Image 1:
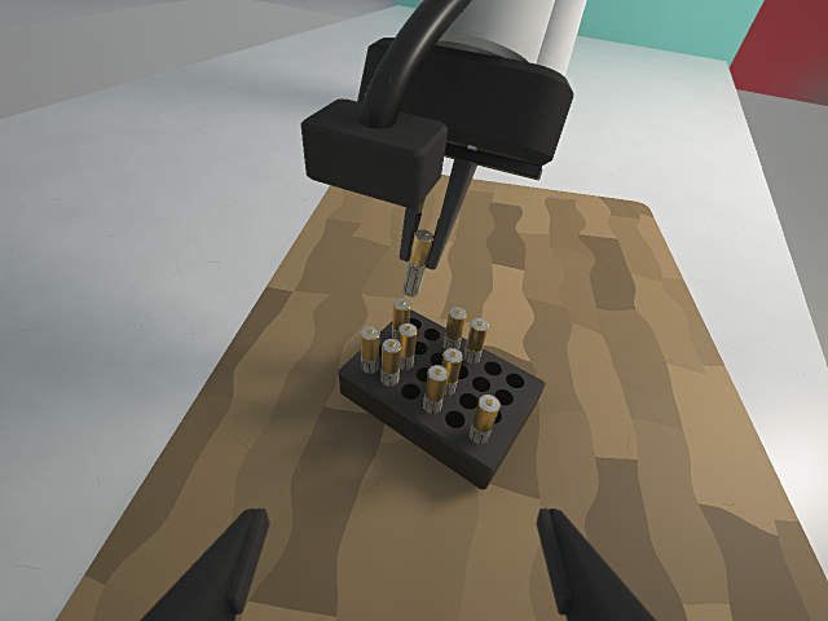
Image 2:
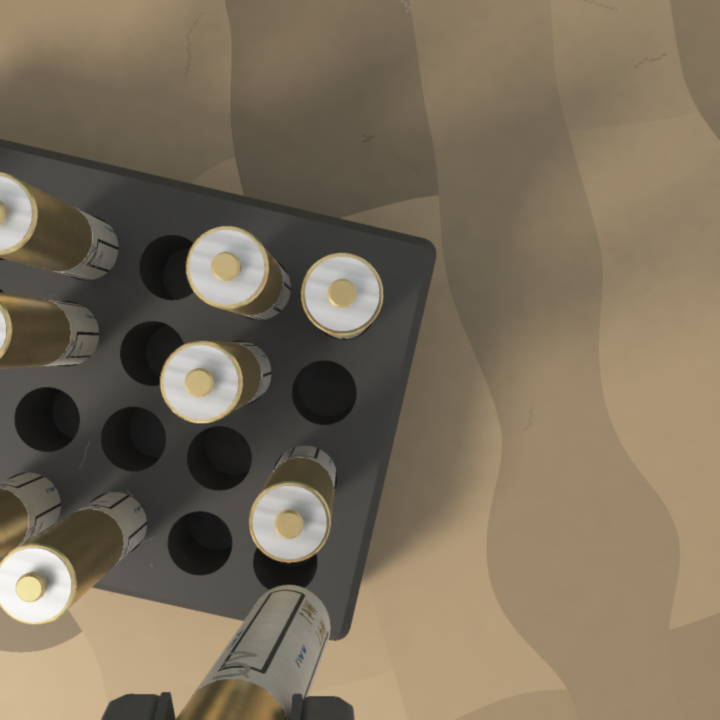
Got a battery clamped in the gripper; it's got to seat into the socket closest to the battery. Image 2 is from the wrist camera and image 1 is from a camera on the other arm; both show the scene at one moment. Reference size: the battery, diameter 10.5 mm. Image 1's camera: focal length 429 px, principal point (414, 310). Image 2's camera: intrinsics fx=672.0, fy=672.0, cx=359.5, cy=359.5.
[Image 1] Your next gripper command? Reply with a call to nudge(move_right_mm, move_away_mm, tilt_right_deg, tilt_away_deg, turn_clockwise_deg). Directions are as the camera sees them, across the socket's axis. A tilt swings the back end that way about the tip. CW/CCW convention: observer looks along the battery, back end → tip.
nudge(3.6, -0.1, -6, 3, 0)

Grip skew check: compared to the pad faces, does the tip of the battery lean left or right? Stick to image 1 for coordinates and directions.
Left
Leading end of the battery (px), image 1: (410, 291)
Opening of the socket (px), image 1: (413, 324)
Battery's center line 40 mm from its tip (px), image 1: (422, 240)
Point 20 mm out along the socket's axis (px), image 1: (415, 302)
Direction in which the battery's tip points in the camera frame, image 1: [-0.17, 0.67, 0.72]
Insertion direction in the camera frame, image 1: [-0.07, 0.72, 0.69]
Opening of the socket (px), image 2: (285, 562)
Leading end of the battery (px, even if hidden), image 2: (290, 624)
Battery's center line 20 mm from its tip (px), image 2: (249, 704)
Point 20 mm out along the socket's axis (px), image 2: (272, 607)
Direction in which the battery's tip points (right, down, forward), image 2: [0.10, -0.01, 0.99]
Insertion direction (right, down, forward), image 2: [-0.02, -0.02, 1.00]
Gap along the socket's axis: 28 mm
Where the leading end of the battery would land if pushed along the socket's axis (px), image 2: (305, 556)
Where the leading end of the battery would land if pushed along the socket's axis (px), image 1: (408, 323)

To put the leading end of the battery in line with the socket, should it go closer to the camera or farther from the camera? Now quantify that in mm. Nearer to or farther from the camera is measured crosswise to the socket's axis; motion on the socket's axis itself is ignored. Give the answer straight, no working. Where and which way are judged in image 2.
Farther, 2 mm

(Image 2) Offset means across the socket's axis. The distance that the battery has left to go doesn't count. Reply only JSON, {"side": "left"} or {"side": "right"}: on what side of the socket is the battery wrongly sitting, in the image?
{"side": "right"}

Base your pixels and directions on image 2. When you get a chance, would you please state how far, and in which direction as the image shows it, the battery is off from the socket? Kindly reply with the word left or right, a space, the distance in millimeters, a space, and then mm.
right 3 mm
